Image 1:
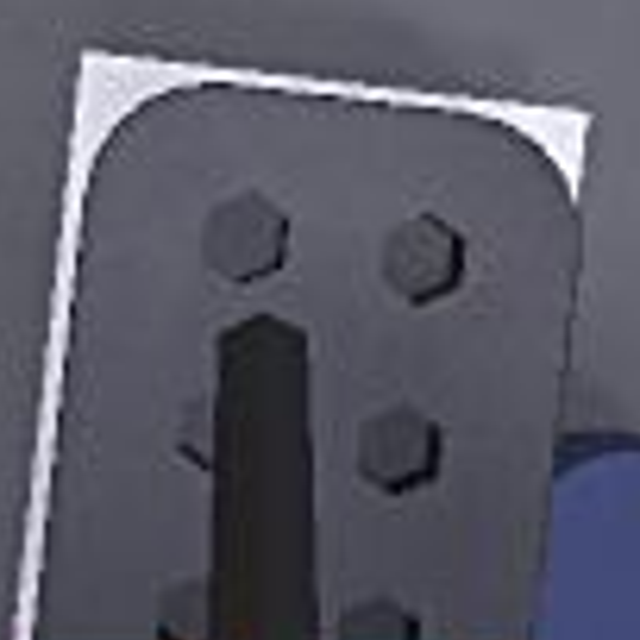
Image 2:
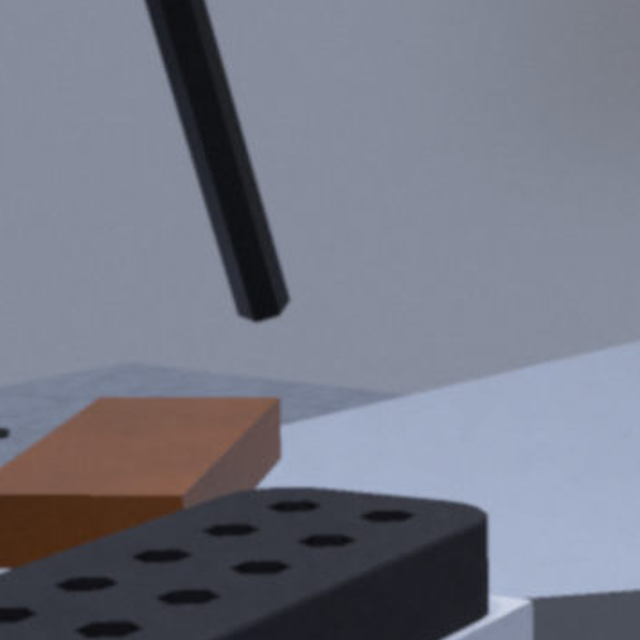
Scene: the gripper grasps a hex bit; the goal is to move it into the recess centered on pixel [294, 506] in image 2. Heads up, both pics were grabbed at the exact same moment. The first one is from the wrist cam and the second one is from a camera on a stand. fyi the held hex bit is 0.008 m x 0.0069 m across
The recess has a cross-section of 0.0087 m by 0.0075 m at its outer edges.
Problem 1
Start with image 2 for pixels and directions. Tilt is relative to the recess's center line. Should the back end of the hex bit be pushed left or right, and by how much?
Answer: Right, 13°
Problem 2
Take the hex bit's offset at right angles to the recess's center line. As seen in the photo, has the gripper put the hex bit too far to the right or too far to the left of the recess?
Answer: It has put it too far to the left.
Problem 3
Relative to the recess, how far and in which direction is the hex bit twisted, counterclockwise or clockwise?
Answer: It's twisted 8° counterclockwise.
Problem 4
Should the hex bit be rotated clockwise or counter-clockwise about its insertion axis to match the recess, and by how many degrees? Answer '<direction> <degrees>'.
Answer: clockwise 8
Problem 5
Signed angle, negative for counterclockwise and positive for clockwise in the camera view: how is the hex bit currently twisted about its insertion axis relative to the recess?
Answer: -8°
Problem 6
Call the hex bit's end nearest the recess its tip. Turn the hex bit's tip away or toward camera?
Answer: toward
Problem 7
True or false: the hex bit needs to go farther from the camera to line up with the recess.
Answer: True
